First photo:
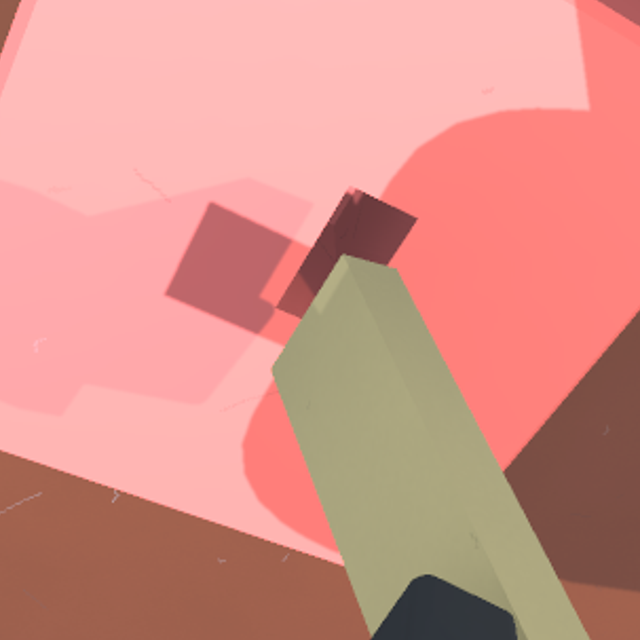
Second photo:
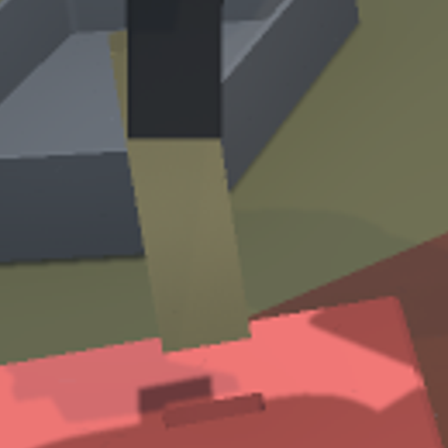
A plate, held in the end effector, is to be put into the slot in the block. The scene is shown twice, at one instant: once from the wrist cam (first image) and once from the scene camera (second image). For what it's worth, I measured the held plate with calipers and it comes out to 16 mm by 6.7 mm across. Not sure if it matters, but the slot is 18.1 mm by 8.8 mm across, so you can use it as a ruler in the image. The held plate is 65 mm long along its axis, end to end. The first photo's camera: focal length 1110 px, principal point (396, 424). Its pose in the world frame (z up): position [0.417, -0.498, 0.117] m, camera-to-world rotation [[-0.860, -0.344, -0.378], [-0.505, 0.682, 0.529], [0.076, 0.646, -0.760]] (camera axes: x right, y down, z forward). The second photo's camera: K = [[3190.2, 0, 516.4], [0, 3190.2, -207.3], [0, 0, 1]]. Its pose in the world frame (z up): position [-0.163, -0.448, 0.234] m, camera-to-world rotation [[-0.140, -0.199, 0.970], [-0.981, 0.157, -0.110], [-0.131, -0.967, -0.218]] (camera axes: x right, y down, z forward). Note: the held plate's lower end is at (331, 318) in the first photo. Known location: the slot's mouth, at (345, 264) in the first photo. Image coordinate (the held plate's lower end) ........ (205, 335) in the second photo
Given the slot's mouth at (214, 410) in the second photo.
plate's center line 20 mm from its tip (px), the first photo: (394, 460)
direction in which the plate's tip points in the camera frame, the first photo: [-0.33, -0.72, 0.61]
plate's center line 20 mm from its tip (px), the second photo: (191, 247)
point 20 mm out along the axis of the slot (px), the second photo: (197, 306)
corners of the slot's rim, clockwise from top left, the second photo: (163, 409), (262, 391), (265, 410), (165, 428)
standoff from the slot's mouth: 13.4 mm
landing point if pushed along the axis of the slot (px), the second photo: (217, 403)
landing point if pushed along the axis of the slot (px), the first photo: (328, 250)
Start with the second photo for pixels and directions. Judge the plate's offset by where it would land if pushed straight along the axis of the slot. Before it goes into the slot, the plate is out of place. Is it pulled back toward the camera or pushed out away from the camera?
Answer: Pushed out
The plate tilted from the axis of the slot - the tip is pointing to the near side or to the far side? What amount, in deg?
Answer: 17° to the far side
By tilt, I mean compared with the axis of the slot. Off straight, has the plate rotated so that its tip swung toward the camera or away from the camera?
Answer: Away from the camera
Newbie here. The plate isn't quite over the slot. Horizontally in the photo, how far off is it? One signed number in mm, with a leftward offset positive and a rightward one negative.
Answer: -0.7 mm
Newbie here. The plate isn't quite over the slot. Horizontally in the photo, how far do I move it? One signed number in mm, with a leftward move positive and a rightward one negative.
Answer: +0.7 mm
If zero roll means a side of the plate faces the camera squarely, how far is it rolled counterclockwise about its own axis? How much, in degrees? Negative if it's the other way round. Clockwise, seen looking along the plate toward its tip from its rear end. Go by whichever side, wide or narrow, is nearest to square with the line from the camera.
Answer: -1
